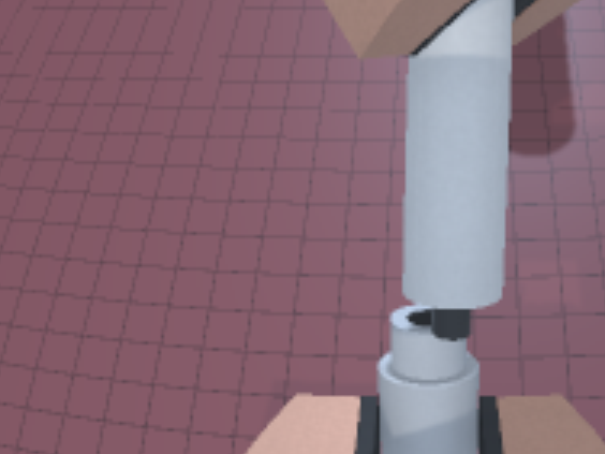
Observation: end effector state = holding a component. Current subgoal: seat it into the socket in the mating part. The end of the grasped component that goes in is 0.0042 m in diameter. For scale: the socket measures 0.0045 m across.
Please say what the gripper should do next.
Move the component 2 mm to the left and 5 mm away from the viewer. Then push it straight in.

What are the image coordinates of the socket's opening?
(428, 317)

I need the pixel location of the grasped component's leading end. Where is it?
(451, 333)

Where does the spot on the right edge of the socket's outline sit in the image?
(448, 318)

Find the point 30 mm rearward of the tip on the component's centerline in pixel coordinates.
(460, 50)

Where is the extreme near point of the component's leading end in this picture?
(451, 341)

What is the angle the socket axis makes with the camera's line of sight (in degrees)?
67°

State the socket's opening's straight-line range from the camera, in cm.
9.1 cm

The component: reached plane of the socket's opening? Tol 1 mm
yes

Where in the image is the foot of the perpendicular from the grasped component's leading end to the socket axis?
(428, 316)

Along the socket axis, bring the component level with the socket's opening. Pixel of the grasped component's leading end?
(451, 335)
